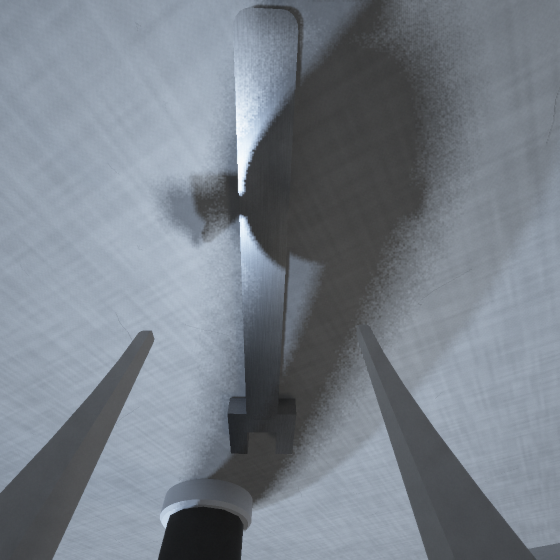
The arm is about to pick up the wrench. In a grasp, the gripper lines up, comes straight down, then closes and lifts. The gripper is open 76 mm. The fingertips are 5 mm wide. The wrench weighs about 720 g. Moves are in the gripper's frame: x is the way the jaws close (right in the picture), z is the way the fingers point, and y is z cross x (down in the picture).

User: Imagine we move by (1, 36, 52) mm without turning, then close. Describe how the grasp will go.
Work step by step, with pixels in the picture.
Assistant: Open fingertips: (201, 321) and (330, 318)
Their height above the table: 8 mm
Way in: clear.
The fingers overlap it by 5 mm from their tips.
Width at the pads: 22 mm
Once gripped, the pads press on it head-on.
Weight: about 720 g
Center of mass: (263, 332), 11 mm horizontally from the middle of where it's gripped
The pads can hold that.
Answer: It's held firmly, and lifts cleanly.

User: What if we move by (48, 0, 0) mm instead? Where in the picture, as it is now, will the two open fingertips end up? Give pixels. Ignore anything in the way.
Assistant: (281, 331) and (484, 325)

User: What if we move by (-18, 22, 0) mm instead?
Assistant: (122, 375) and (307, 370)

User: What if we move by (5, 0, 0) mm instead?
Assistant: (167, 334) and (370, 328)

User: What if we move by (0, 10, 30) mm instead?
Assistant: (181, 308) and (339, 304)

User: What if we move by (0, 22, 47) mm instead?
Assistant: (193, 308) and (331, 304)

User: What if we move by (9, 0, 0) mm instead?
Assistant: (178, 333) and (381, 328)

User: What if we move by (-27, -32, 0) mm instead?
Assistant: (44, 259) and (284, 253)
